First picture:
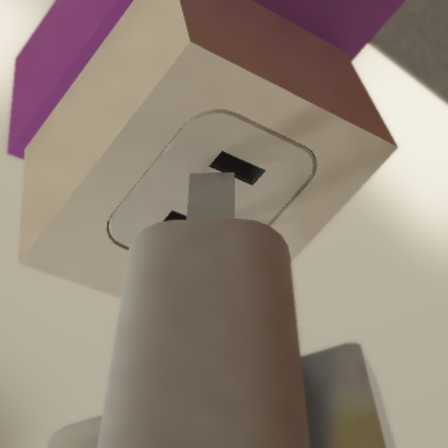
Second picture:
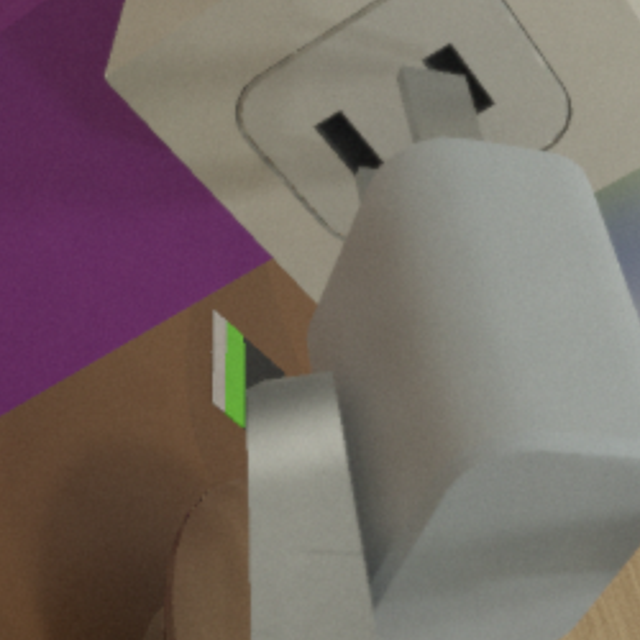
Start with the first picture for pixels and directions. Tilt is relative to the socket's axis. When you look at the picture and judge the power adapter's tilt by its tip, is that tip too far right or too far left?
The tip is too far right.
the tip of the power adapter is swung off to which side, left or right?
right
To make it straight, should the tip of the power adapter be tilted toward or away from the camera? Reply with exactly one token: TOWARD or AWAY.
TOWARD
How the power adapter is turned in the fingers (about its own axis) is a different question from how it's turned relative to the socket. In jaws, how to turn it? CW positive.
-21°
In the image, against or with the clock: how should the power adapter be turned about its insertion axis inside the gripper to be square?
against the clock
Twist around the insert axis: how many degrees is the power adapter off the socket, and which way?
37°, counterclockwise
